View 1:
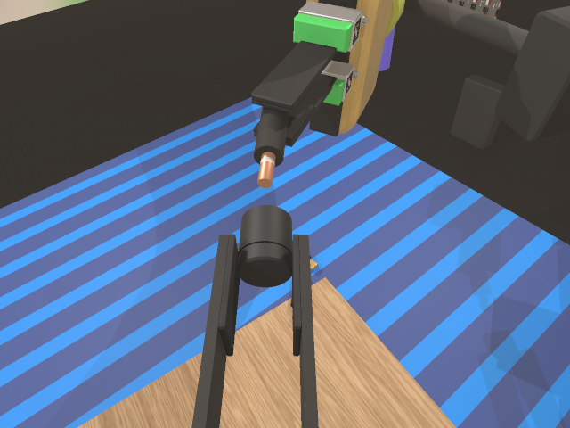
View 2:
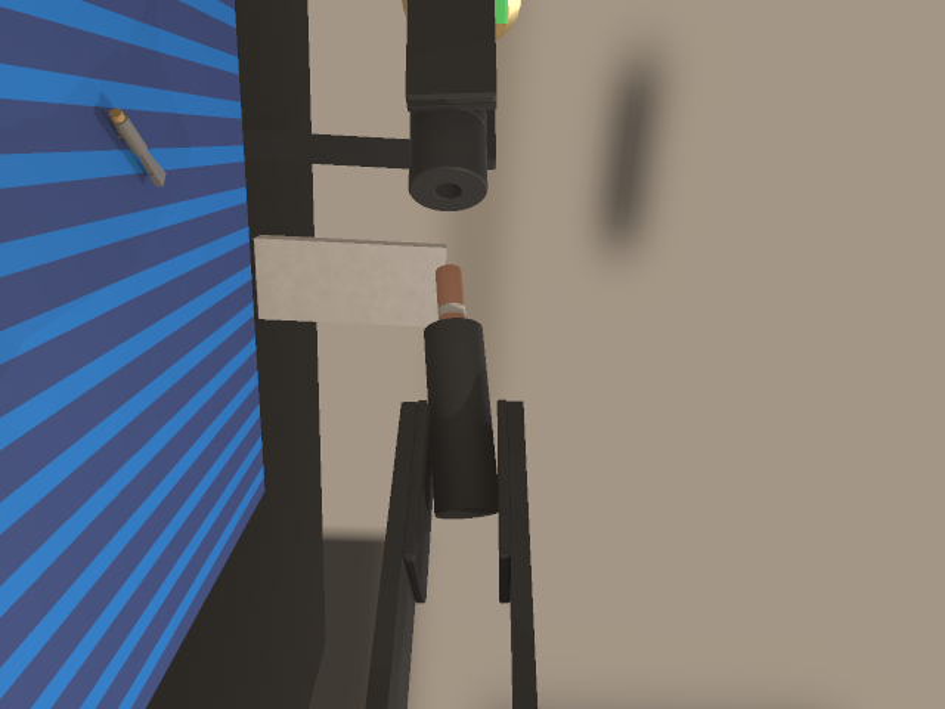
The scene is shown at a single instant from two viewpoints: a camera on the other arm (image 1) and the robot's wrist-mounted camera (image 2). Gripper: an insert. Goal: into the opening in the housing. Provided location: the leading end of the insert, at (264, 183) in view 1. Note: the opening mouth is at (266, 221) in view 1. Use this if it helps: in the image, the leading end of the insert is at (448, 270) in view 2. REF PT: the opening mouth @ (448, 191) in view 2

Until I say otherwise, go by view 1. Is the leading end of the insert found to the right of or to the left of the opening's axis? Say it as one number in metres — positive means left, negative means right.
0.0016
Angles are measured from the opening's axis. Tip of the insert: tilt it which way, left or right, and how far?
4° to the right
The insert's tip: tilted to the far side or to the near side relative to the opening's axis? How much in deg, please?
far side, 5 degrees
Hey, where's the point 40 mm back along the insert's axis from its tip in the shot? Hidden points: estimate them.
(273, 121)
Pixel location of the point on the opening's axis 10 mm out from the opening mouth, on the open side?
(267, 202)
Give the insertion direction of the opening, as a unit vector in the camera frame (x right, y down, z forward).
[0.00, 0.76, -0.66]
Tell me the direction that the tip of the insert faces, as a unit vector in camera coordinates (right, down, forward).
[-0.08, 0.80, -0.59]
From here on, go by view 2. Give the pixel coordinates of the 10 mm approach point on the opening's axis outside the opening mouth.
(448, 227)
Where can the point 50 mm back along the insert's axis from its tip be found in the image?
(465, 479)
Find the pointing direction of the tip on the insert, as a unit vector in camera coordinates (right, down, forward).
[-0.08, -0.92, 0.39]
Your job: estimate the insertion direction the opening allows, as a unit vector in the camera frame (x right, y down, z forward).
[-0.01, -0.95, 0.31]
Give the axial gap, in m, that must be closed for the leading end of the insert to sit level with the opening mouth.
0.0208 m
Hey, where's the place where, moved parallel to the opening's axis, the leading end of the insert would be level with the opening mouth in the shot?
(448, 195)
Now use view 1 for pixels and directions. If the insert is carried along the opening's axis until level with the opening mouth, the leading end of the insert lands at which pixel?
(262, 221)
